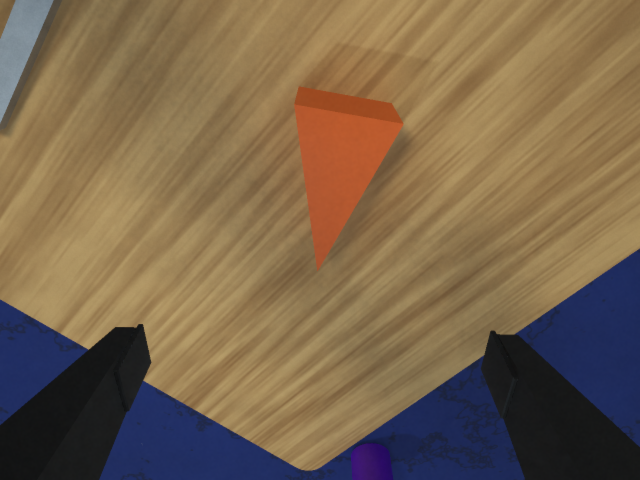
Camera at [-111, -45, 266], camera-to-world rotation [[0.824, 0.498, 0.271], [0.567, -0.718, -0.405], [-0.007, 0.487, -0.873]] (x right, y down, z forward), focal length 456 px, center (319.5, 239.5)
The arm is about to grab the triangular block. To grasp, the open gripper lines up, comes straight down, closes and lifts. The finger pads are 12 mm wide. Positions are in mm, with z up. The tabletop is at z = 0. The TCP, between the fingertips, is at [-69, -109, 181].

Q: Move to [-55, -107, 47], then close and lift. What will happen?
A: The fingers miss it, and close on air.
